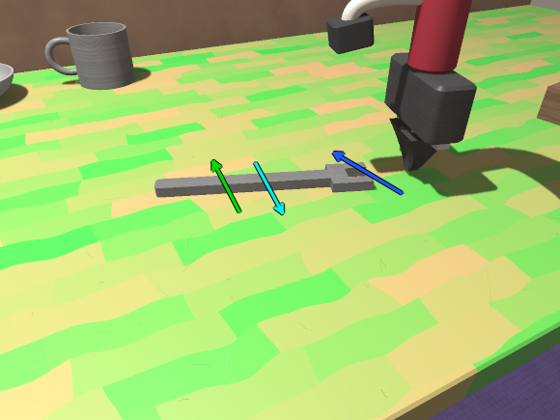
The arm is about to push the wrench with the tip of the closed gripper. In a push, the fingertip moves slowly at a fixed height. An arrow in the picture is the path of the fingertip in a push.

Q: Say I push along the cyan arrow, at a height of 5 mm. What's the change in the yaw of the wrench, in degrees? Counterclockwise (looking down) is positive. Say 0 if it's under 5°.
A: 39
